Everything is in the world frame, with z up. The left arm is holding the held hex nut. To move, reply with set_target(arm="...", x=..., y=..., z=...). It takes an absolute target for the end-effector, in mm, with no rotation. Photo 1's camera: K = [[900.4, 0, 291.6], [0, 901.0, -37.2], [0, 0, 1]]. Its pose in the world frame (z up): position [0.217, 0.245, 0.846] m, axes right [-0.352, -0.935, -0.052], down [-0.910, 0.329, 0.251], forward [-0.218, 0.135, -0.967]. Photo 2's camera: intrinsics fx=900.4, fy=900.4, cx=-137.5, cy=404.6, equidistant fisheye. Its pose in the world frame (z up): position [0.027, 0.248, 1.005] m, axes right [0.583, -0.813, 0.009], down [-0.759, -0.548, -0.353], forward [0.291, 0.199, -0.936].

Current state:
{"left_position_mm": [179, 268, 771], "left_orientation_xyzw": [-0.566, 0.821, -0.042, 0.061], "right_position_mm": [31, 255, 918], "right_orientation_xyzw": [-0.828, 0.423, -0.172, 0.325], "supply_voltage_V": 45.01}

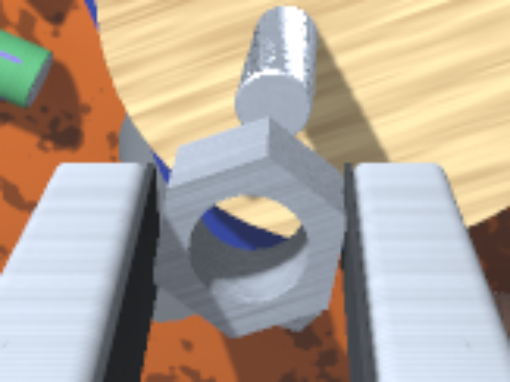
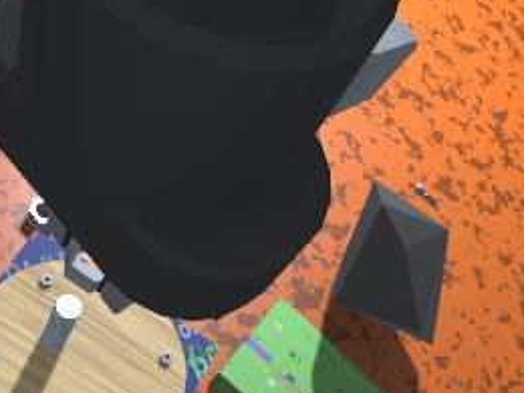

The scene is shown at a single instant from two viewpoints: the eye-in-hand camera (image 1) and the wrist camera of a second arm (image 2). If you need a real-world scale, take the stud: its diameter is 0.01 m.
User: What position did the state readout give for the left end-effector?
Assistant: [179, 268, 771]

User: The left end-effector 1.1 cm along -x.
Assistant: set_target(arm="left", x=168, y=268, z=771)

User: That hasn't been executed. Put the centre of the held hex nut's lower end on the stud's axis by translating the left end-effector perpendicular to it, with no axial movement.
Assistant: set_target(arm="left", x=178, y=268, z=771)
